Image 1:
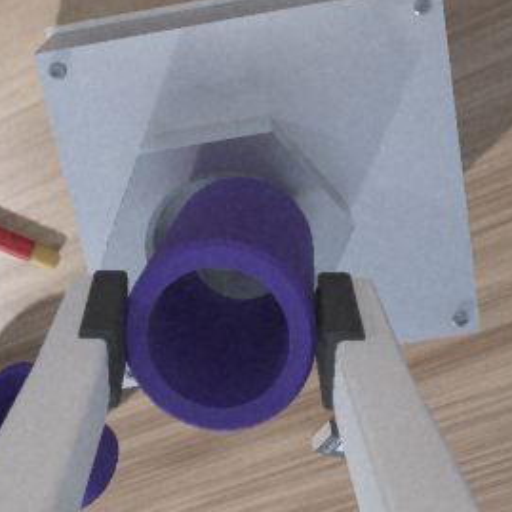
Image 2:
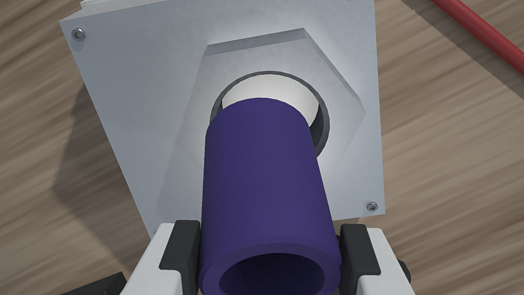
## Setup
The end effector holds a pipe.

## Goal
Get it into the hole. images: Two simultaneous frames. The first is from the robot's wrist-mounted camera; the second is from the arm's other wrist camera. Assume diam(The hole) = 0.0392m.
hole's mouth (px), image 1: (226, 247)
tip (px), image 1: (241, 248)
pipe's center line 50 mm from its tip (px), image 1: (220, 325)
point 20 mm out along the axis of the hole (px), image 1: (226, 287)
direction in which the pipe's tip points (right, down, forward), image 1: [0.10, -0.06, 0.99]
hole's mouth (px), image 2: (269, 128)
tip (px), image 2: (258, 141)
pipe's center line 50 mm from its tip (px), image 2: (270, 264)
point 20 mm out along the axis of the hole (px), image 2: (268, 157)
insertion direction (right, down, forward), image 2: [0.03, -0.50, 0.86]
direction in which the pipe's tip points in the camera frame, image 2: [-0.07, -0.66, 0.75]
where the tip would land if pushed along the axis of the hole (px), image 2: (258, 134)
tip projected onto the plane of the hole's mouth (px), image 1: (241, 238)

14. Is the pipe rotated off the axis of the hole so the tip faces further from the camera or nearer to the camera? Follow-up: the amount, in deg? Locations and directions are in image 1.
further, 11.3°

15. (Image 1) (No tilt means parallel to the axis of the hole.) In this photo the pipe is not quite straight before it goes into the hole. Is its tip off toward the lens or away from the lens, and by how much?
Away from the lens, 11.3°

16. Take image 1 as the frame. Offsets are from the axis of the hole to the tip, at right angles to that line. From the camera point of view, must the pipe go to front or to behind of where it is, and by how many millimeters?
To behind, 2.4 mm

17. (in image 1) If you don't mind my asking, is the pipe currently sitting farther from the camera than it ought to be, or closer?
closer

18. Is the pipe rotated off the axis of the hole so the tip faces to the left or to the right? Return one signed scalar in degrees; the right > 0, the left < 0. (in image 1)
5.4
